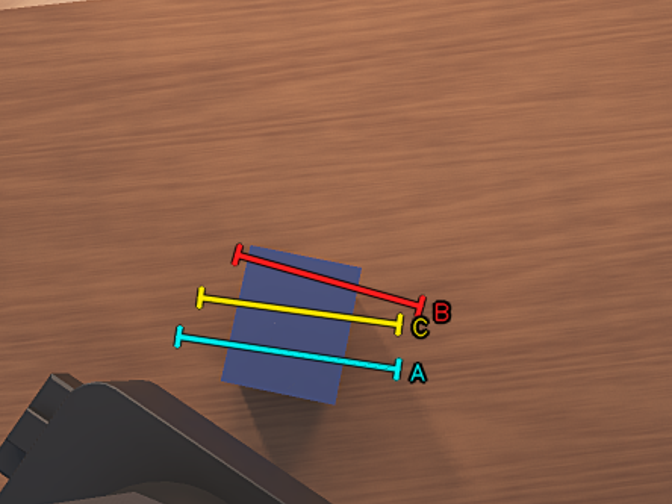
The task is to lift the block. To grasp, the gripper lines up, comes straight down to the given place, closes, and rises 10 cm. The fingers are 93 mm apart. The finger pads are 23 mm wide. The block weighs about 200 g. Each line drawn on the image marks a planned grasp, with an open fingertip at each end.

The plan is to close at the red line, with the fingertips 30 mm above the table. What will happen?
It's held firmly, and lifts cleanly.
